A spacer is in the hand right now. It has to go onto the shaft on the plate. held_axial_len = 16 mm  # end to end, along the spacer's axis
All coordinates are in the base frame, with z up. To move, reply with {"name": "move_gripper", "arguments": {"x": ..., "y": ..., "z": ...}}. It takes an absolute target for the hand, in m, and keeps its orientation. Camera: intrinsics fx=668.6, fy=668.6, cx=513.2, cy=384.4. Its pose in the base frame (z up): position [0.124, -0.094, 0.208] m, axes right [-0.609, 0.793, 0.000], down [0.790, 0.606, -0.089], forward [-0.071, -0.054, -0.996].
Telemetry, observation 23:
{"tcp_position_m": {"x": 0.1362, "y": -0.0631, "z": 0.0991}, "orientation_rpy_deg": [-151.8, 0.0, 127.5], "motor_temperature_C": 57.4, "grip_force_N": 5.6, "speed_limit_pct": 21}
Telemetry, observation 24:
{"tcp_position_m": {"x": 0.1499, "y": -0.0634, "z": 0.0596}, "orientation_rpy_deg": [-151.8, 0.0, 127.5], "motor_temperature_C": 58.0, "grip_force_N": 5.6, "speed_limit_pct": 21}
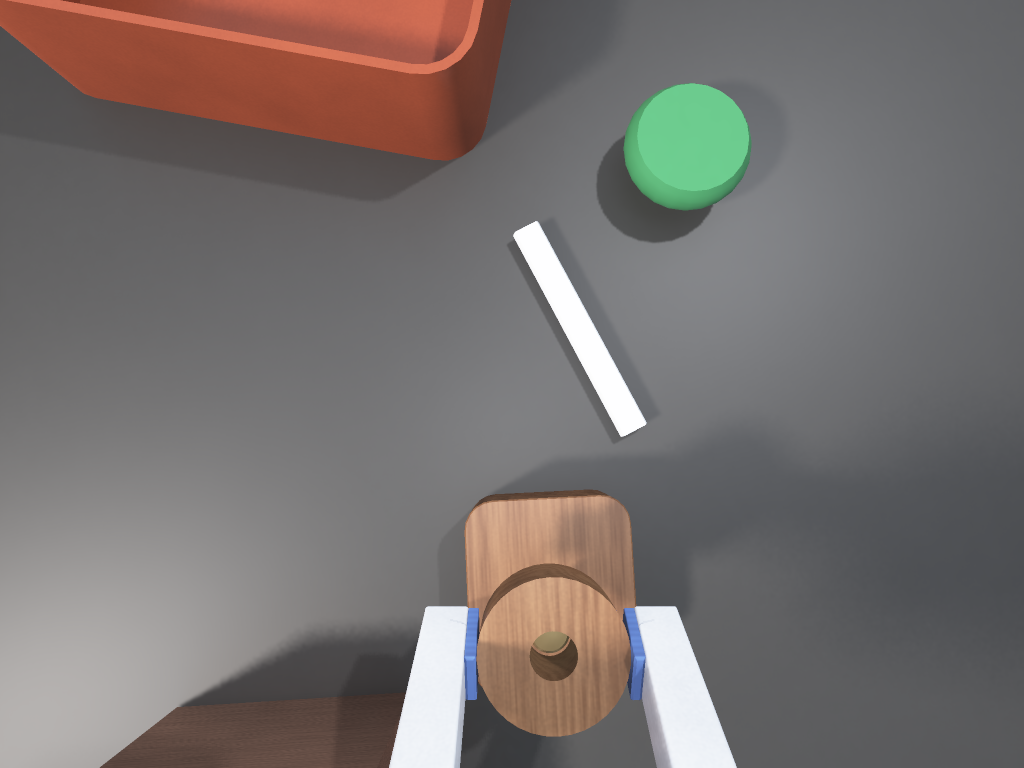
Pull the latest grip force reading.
5.6 N
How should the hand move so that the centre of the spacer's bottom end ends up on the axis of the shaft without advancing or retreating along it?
{"name": "move_gripper", "arguments": {"x": 0.1498, "y": -0.0635, "z": 0.0596}}
